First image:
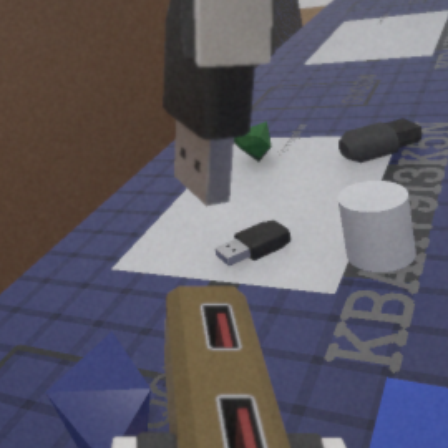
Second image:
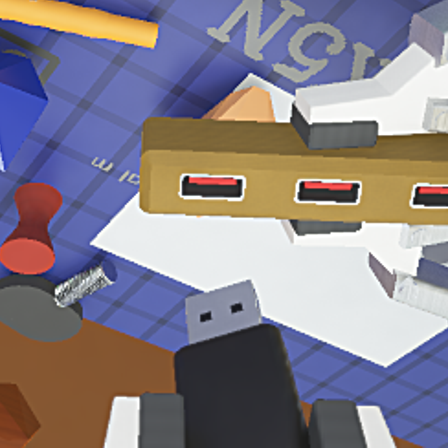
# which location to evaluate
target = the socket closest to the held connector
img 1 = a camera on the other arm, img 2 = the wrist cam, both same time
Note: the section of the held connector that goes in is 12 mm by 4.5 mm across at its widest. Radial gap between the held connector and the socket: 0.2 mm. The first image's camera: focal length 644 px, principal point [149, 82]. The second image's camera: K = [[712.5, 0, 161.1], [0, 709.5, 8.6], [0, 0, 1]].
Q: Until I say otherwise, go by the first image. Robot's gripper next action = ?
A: Swing the held connector's rear end 2 degrees away from the viewer, pivoting on its tip. Twist it 21 degrees clockwise, as seen from its rear end. Move the held connector 4.5 mm to the right and 0.8 mm away from the viewer. Then push it straight in.
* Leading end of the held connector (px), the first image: [200, 189]
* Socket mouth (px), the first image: [219, 325]
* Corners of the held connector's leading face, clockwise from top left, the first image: [173, 176], [196, 172], [230, 202], [205, 207]
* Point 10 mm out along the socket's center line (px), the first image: [222, 275]
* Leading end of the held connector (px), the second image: [221, 297]
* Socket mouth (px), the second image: [212, 187]
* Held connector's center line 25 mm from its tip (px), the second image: [242, 428]
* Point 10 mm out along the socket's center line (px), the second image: [215, 217]
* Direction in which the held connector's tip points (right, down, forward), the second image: [-0.04, -0.35, 0.94]
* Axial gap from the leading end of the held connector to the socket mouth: 26.0 mm
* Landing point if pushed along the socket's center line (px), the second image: [211, 205]
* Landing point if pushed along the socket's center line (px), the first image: [194, 326]
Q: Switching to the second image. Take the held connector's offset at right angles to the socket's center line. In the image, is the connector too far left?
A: Yes
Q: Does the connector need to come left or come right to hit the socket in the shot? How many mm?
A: Right, 0.6 mm
